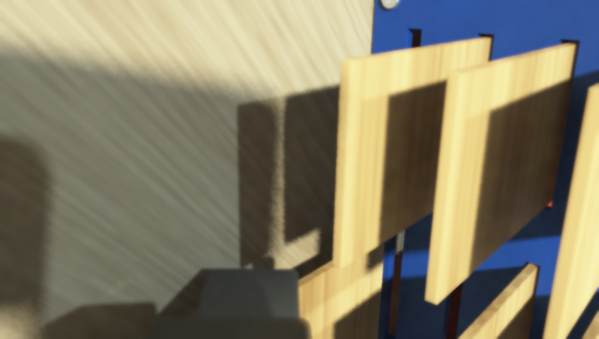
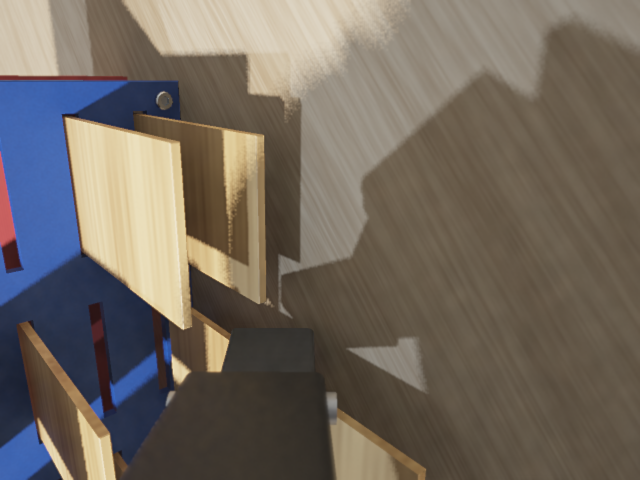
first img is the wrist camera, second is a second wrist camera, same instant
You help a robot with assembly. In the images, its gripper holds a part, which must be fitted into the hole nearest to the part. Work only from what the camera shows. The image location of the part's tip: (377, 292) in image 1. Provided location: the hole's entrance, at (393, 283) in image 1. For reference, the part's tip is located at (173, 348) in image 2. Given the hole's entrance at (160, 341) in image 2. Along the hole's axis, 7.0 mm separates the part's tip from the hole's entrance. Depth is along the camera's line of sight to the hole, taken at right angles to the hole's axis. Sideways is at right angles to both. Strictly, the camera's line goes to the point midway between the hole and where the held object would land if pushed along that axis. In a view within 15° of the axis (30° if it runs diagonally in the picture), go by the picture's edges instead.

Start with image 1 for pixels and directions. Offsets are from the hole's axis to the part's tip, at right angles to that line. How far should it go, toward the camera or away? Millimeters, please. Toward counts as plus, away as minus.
+1 mm
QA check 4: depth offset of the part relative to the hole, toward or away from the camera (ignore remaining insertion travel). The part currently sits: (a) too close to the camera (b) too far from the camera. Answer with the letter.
b
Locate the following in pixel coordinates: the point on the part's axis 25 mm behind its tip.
(326, 330)
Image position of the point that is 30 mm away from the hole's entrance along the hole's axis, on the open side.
(334, 327)
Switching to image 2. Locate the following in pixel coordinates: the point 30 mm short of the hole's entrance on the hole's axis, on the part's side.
(207, 382)
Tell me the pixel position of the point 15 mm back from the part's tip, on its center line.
(197, 368)
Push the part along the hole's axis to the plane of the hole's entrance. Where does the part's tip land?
(163, 339)
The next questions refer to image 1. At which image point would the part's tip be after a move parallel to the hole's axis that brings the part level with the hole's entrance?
(390, 283)
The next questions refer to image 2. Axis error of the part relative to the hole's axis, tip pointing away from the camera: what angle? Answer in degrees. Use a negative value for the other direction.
0
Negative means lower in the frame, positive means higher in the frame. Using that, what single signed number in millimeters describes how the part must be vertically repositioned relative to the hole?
-1 mm
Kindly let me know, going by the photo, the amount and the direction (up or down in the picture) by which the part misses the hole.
Up, 1 mm
